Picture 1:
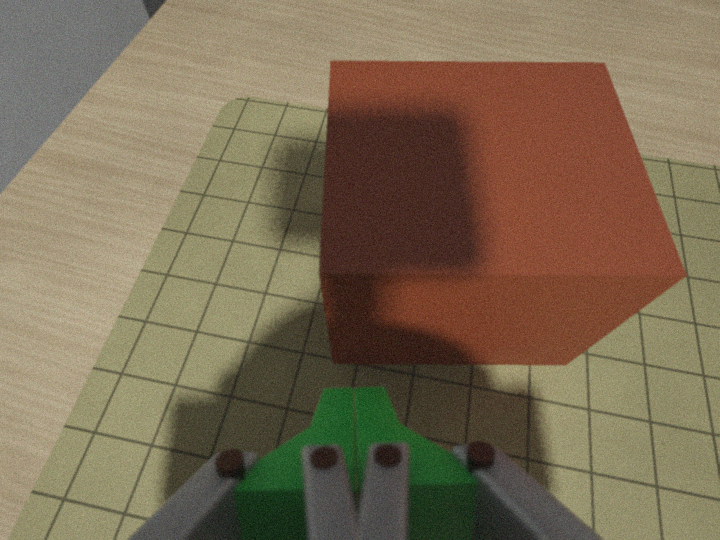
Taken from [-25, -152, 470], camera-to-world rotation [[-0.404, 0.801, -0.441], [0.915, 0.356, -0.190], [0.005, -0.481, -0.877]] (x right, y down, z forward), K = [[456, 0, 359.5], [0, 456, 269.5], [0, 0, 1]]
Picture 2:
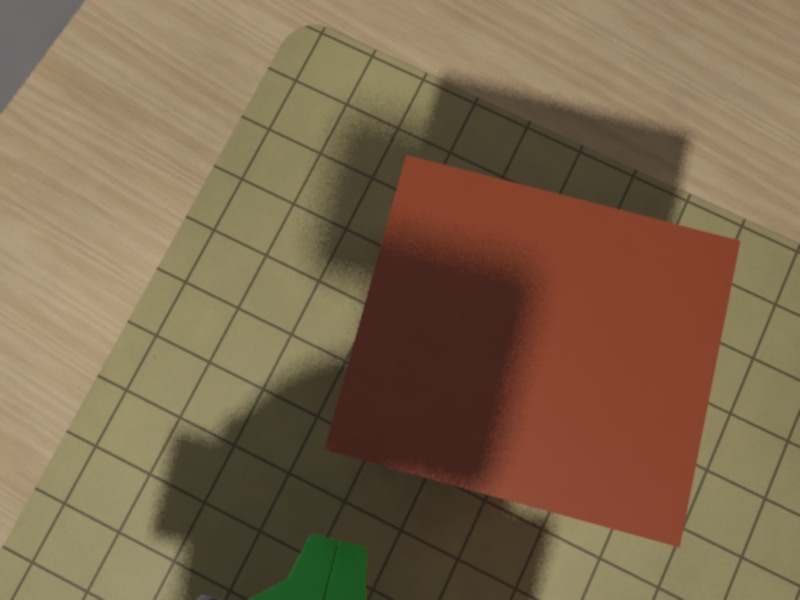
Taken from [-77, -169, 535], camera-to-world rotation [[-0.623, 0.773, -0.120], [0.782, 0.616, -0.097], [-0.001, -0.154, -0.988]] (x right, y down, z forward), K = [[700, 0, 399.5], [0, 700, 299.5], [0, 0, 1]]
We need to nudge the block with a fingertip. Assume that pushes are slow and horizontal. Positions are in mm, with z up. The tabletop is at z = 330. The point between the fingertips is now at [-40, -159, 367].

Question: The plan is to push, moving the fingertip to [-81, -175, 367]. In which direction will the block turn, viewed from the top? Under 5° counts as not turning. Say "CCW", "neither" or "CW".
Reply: CW

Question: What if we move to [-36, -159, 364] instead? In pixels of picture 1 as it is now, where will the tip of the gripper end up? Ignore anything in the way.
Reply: [347, 453]

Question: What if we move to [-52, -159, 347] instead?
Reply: [373, 403]

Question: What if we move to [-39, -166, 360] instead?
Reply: [324, 430]
